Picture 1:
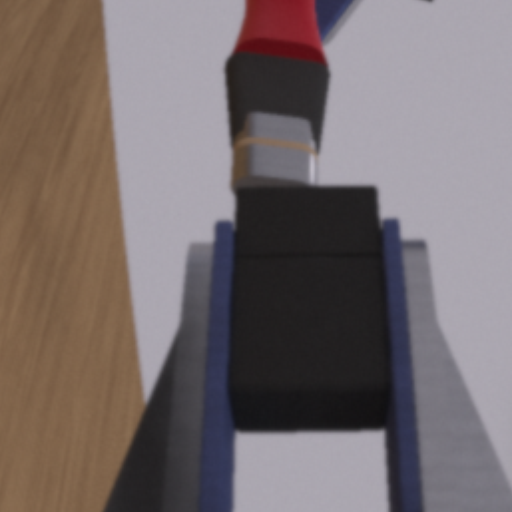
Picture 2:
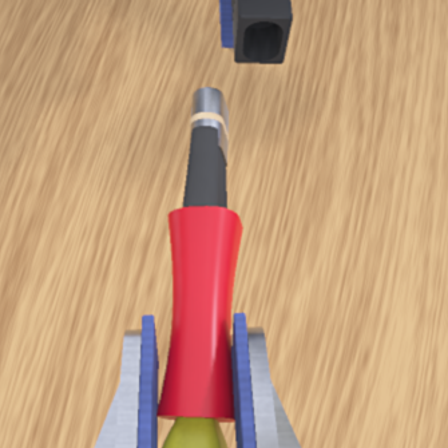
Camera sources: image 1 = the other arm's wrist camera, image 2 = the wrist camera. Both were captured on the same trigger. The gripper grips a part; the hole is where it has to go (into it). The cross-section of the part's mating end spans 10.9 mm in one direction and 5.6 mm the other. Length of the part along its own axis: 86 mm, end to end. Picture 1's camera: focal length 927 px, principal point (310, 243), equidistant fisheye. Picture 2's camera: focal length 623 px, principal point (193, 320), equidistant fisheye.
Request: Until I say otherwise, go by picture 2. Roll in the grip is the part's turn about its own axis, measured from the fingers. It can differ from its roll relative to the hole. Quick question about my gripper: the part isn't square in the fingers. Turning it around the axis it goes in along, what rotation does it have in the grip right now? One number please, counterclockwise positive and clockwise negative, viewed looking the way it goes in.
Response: 11.1°

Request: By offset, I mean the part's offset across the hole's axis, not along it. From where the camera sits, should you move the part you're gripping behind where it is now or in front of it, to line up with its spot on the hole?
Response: In front

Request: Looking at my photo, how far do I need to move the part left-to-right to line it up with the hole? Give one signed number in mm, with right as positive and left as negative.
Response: +9.7 mm

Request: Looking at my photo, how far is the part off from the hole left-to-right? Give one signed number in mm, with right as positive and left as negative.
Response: -9.7 mm

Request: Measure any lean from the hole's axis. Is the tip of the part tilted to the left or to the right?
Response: The tip is tilted to the right.

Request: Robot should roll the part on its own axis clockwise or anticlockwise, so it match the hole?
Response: clockwise

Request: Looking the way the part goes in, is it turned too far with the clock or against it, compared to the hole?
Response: Against it

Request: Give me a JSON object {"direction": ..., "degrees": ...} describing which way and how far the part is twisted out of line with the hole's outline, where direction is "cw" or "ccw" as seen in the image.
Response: {"direction": "ccw", "degrees": 11.1}
